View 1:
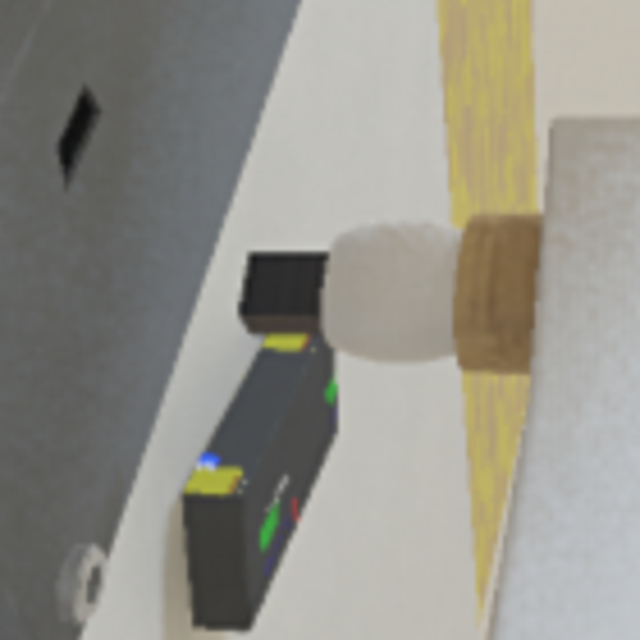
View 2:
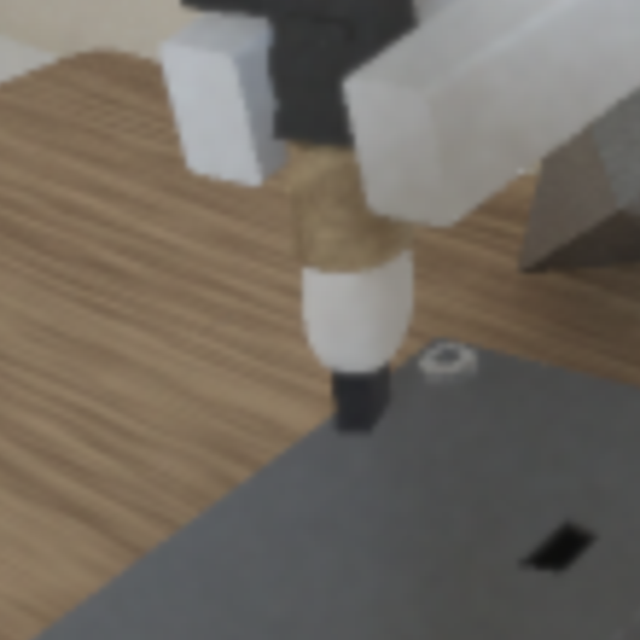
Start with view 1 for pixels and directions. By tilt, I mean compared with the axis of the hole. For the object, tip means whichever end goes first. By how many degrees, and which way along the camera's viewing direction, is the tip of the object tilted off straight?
4° away from the camera
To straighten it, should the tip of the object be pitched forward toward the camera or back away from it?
The tip should be pitched forward toward the camera.
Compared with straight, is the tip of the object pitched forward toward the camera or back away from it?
The tip is pitched back away from the camera.
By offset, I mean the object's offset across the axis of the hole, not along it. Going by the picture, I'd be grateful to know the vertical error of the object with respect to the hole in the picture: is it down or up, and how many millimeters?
Down, 10 mm
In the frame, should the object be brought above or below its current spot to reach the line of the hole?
Above
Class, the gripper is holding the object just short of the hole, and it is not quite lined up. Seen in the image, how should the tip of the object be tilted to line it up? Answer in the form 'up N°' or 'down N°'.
up 3°
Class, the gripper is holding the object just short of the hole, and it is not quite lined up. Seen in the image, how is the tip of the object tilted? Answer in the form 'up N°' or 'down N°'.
down 3°
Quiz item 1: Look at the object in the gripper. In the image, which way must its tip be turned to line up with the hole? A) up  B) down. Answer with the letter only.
A
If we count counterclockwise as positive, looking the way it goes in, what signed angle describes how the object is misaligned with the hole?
18°
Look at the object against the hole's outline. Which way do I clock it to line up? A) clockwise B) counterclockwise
A
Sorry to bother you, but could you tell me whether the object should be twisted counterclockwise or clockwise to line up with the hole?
Clockwise
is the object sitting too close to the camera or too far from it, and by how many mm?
too far from the camera, 15 mm
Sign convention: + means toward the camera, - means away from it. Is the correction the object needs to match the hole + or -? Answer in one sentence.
The correction is +.
